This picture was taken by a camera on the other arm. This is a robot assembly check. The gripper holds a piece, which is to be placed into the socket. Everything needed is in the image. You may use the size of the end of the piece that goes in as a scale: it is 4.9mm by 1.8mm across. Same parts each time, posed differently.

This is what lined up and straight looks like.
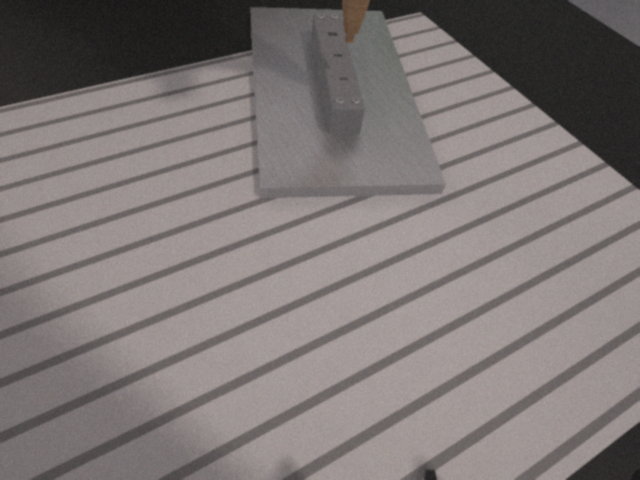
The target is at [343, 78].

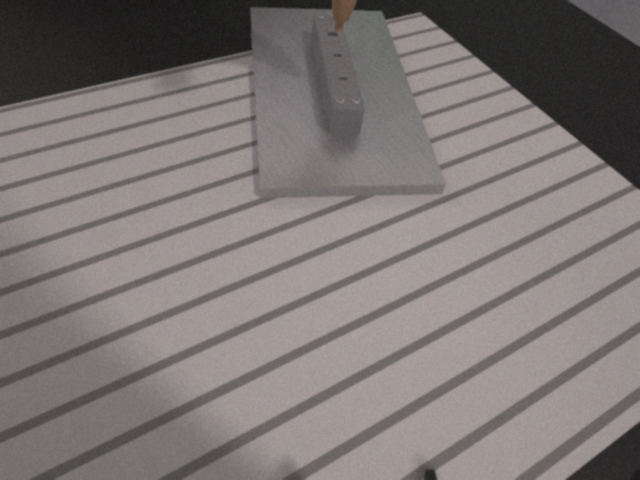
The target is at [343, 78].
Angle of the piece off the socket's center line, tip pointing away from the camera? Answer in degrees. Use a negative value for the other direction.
0

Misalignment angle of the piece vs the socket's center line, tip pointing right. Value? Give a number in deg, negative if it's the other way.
-2

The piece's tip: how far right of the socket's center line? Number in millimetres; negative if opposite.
-6.7
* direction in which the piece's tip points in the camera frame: [-0.13, 0.59, 0.80]
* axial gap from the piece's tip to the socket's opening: 25.7 mm

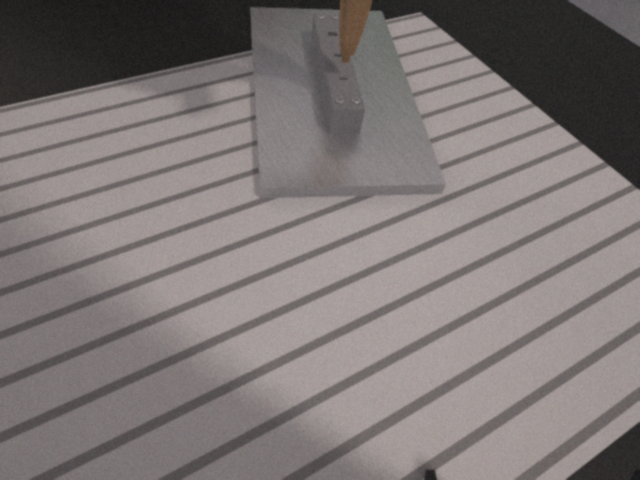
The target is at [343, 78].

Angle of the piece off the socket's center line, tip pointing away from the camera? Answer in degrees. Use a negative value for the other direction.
4

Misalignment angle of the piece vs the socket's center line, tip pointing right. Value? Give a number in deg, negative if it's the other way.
-1

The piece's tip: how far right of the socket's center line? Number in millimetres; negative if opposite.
-0.4
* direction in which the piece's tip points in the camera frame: [-0.10, 0.54, 0.83]
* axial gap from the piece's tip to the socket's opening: 9.7 mm
